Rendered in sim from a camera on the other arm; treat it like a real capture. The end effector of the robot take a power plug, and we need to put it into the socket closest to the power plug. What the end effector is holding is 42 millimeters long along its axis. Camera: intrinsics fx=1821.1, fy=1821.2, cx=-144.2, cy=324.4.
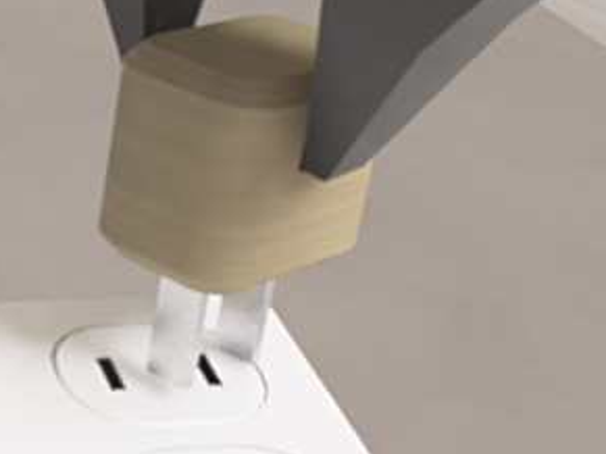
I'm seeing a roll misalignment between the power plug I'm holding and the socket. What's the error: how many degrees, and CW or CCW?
28° CCW
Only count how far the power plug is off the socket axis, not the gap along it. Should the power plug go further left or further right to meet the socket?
left
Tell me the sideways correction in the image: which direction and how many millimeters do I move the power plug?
Left, 5.0 mm
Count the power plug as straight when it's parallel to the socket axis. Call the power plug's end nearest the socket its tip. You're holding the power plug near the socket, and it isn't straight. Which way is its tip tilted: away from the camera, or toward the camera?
toward
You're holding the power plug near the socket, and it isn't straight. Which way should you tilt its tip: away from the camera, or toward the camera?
away
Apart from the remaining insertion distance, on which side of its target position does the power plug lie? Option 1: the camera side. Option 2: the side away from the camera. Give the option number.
2
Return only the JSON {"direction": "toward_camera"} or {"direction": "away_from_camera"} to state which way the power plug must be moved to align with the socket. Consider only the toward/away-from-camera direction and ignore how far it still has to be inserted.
{"direction": "toward_camera"}
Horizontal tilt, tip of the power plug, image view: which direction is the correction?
Left
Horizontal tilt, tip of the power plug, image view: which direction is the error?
Right
